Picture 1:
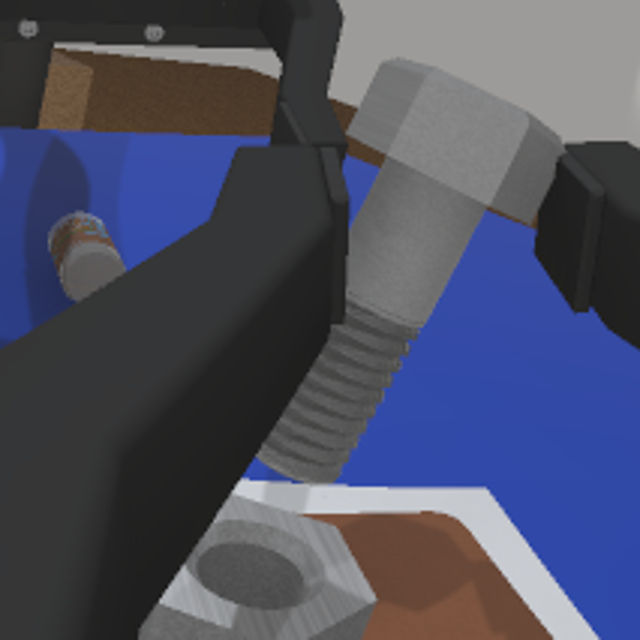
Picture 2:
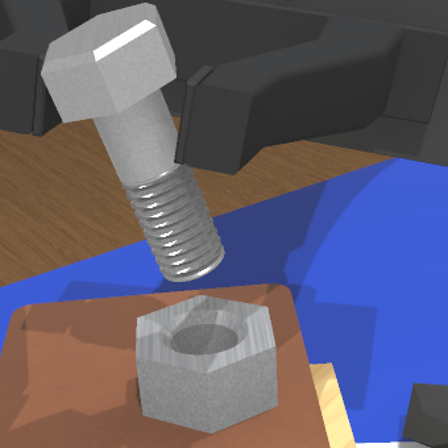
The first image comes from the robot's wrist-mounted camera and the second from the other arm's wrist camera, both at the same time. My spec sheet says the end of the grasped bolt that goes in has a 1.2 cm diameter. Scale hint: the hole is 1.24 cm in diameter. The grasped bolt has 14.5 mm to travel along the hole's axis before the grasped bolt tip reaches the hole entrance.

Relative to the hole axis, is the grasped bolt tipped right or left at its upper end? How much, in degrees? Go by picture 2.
16° left
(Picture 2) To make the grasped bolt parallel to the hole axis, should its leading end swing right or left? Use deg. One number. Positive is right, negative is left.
-16
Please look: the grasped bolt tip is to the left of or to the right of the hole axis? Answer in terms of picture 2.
left
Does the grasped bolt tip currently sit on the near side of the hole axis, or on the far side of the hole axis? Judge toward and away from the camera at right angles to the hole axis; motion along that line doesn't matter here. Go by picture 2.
near side
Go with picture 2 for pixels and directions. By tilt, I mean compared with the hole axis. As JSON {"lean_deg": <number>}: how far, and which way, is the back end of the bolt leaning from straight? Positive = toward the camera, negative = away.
{"lean_deg": 4}
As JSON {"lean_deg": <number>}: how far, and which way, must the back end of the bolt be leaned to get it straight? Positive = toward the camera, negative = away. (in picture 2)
{"lean_deg": -4}
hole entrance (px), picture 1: [254, 562]
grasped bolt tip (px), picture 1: [287, 457]
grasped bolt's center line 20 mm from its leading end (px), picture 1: [375, 299]
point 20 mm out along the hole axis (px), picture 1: [296, 419]
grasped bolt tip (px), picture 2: [193, 263]
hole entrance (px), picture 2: [203, 331]
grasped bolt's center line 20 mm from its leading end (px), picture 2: [152, 165]
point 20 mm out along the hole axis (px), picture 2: [195, 232]
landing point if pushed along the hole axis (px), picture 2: [199, 334]
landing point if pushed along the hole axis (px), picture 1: [258, 557]
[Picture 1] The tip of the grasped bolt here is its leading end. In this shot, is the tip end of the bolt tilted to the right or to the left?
It's tilted to the left.
